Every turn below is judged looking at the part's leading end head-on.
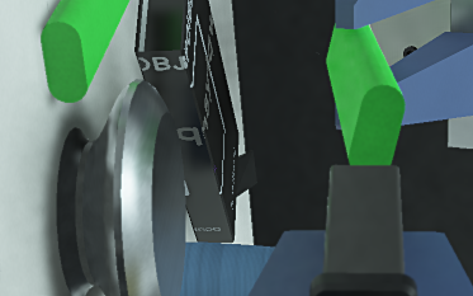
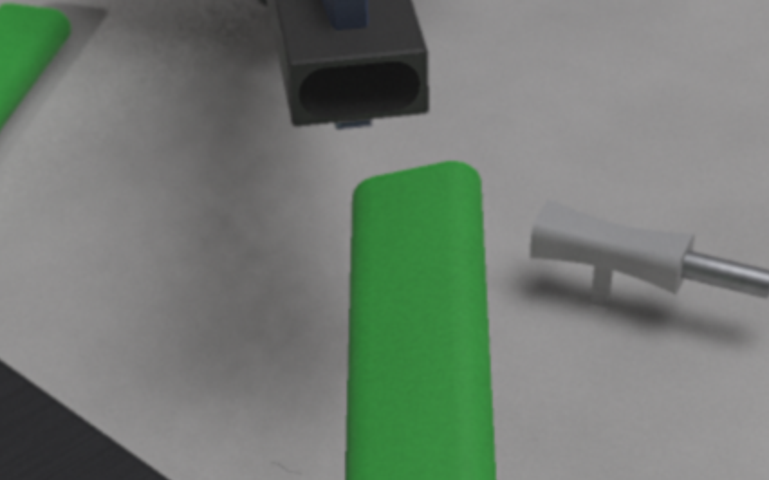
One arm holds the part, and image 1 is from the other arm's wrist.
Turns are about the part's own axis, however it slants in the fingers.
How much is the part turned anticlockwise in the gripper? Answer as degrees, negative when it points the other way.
-14
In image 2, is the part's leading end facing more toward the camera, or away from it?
Away
